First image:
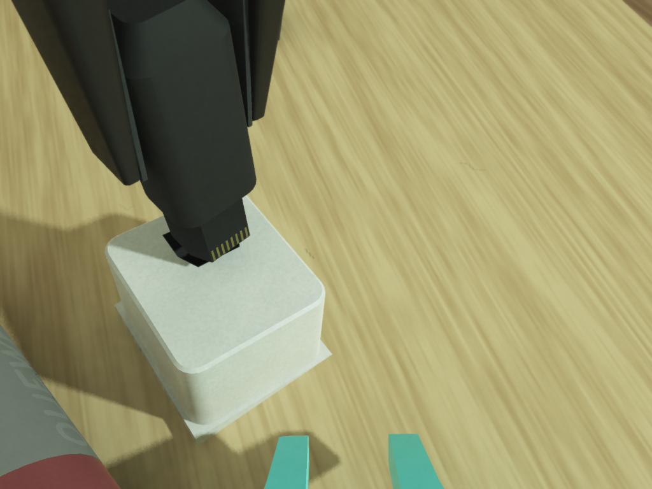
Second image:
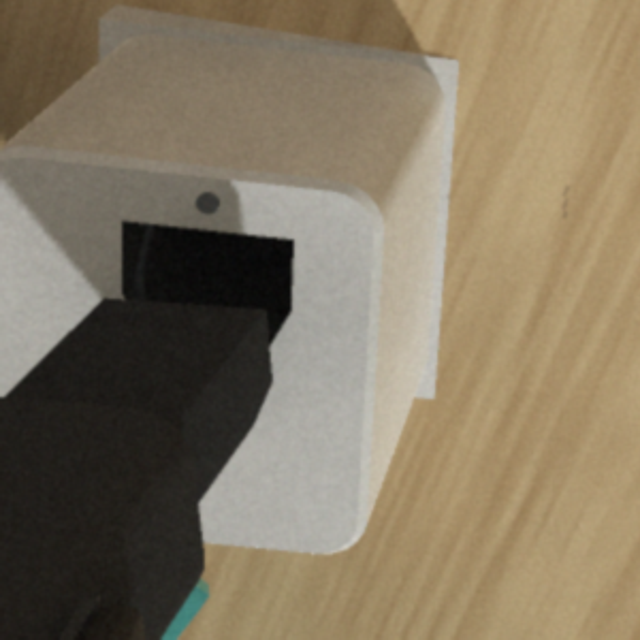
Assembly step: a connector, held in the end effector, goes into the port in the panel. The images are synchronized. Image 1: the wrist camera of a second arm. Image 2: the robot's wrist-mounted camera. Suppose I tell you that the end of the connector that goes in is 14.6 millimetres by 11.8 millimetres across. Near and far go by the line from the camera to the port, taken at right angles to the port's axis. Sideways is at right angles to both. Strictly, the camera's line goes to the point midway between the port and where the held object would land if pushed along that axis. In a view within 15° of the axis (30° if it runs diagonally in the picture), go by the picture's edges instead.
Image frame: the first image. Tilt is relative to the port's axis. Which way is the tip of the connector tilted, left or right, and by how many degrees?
Right, 6 degrees

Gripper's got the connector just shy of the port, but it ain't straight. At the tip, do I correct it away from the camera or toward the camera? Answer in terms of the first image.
Toward

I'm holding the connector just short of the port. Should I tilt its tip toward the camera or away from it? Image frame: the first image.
Toward the camera.

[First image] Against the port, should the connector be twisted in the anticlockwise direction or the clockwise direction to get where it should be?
clockwise

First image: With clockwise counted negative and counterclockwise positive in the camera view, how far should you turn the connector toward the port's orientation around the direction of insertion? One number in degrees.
-7°

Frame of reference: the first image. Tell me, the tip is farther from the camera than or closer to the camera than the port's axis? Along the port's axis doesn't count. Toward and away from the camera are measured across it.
closer

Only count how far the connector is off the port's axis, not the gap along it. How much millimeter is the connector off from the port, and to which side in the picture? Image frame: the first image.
2.2 mm to the right
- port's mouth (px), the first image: (205,238)
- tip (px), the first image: (215,233)
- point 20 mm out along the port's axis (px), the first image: (196,175)
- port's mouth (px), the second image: (207,290)
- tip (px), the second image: (192,361)
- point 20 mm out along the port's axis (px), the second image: (102,444)
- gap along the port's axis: 5.0 mm
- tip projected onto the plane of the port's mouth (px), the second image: (215,326)
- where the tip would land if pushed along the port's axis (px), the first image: (216,247)
